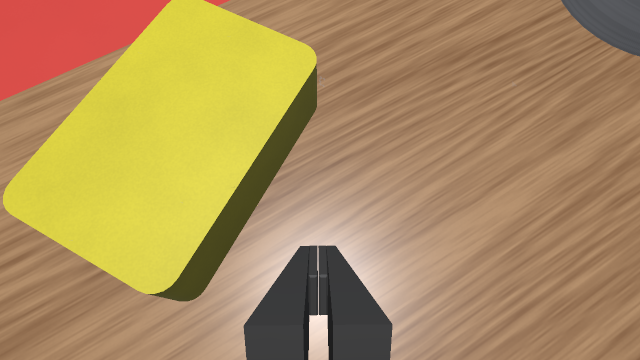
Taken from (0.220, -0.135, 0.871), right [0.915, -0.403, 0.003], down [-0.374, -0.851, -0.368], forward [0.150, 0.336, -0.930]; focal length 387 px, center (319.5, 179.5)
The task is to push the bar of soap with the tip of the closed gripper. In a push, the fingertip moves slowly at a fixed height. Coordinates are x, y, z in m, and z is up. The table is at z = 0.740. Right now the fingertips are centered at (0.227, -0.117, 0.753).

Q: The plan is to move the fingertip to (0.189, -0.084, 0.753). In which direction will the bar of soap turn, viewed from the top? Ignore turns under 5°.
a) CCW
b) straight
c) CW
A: c

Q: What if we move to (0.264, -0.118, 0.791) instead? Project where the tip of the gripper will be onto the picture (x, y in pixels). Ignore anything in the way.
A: (471, 170)

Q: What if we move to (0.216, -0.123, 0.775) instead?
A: (285, 289)

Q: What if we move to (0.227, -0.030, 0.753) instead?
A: (225, 50)
